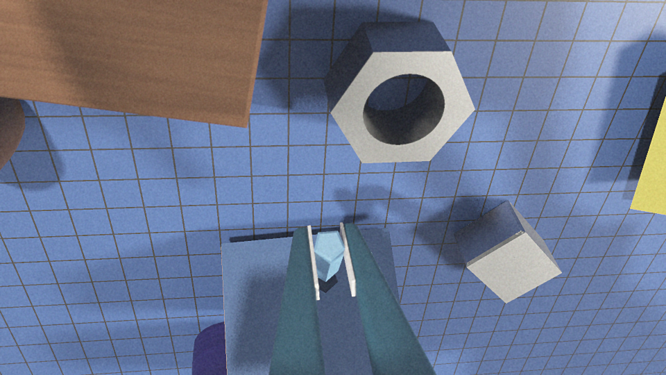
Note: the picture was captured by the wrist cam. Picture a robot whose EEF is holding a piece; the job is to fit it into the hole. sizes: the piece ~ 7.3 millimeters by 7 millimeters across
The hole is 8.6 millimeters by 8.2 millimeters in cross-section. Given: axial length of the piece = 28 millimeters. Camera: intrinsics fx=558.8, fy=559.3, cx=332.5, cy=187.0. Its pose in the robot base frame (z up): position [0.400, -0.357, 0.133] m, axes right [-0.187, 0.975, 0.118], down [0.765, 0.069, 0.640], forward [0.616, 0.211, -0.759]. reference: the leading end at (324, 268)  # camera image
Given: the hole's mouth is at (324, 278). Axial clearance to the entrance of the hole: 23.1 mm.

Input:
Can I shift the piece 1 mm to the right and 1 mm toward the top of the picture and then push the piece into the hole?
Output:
Yes. It's already straight, so go ahead.
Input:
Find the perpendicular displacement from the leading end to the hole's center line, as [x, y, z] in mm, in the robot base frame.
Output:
[-0.7, 0.7, -1.0]
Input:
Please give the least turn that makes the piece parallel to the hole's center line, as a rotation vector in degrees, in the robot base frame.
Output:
[0, 0, 1]
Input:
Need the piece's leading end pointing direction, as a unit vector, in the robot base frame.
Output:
[0.84, 0.17, -0.51]
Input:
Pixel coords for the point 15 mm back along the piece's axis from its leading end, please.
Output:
(326, 256)
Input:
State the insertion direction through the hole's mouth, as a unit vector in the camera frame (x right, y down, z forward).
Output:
[-0.05, 0.33, 0.94]
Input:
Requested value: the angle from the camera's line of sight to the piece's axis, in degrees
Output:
11
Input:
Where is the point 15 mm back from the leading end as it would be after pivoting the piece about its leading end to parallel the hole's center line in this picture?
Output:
(326, 256)
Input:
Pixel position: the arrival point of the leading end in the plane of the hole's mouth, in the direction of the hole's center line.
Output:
(321, 282)
